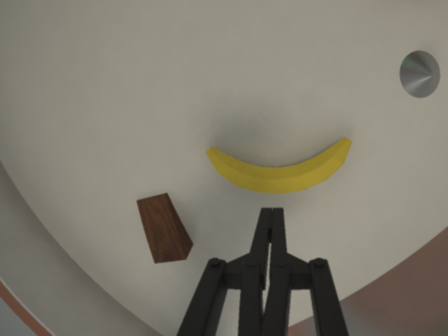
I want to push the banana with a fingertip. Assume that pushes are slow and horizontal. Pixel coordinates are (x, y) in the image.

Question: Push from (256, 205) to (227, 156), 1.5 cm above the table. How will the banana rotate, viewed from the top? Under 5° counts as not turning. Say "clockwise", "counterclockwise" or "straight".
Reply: clockwise
